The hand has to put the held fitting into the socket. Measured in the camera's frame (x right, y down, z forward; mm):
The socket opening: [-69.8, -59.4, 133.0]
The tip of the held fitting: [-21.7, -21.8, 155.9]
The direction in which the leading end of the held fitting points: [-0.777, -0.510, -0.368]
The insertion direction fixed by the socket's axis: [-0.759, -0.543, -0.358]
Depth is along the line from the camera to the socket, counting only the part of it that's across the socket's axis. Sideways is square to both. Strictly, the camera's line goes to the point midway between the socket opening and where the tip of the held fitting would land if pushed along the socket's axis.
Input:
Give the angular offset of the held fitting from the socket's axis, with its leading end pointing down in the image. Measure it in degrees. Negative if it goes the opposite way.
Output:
2

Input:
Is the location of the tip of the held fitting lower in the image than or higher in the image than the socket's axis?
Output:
lower

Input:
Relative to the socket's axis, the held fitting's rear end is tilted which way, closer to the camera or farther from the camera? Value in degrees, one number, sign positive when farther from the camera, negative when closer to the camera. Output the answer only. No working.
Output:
1
